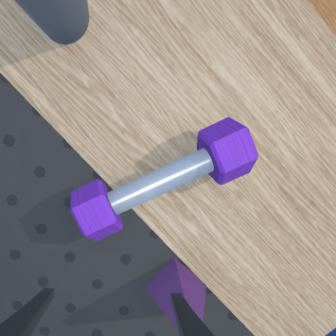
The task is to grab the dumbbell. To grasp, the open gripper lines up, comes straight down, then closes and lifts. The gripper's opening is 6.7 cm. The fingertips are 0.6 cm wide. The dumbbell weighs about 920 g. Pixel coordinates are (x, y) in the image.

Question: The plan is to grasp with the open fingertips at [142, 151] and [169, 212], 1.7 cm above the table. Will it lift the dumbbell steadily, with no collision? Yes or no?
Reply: Yes
